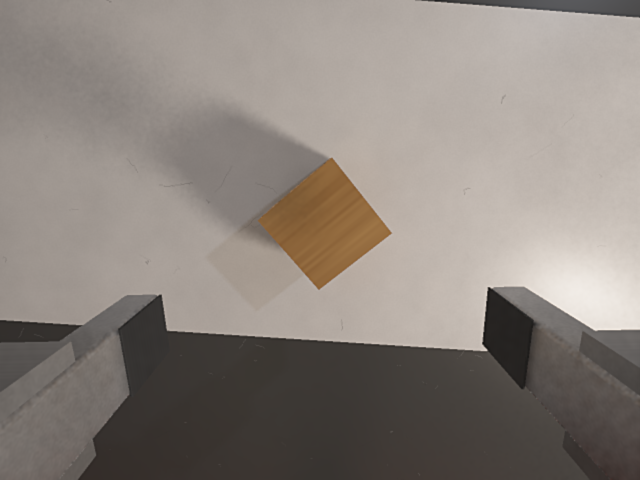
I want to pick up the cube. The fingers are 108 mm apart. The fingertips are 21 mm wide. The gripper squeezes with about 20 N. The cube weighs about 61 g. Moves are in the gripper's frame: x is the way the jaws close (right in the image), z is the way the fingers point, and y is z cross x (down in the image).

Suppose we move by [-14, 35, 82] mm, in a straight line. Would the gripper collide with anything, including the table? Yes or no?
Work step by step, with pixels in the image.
Path of the gripper's tip: [324, 319] to [301, 310]
Height above the table: 103 mm to 21 mm
Nothing is in the way.
Answer: No
